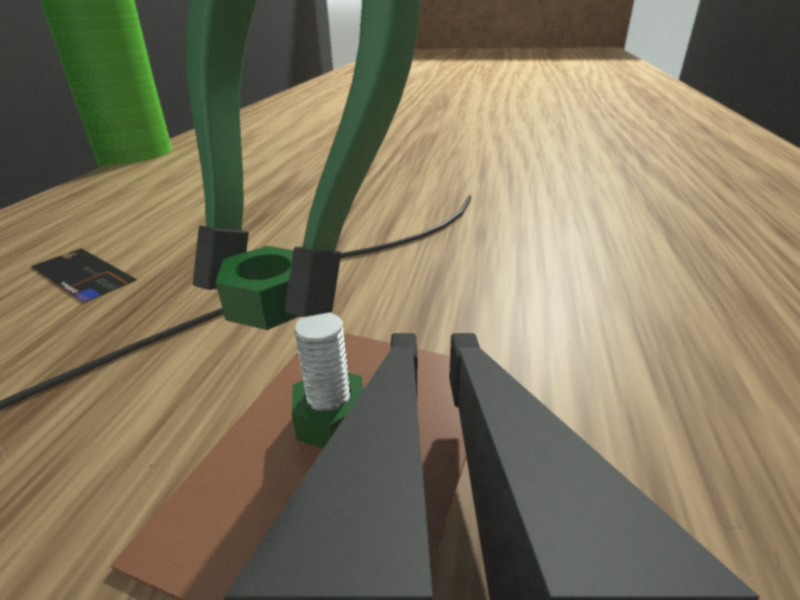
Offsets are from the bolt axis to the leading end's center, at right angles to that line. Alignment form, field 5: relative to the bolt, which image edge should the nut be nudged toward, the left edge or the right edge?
Right edge

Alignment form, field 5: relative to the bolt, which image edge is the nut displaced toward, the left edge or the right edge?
Left edge

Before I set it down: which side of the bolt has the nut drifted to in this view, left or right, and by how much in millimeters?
Left, 13.6 millimeters

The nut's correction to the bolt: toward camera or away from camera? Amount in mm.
Toward camera, 5.5 mm.

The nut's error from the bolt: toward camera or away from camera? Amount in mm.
Away from camera, 5.5 mm.

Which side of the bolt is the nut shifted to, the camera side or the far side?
The far side, 5.5 mm.
